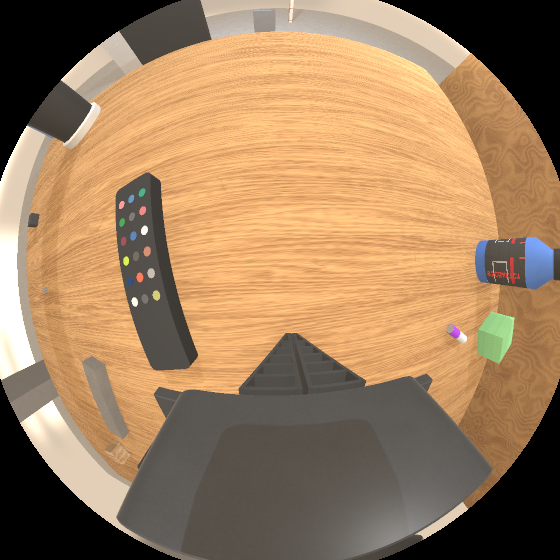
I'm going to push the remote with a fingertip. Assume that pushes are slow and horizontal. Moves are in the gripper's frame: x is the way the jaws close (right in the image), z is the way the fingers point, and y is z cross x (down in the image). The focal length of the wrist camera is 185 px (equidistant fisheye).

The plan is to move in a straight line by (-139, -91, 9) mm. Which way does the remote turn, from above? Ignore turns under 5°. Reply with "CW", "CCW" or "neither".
CCW

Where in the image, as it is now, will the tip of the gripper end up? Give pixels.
(122, 220)
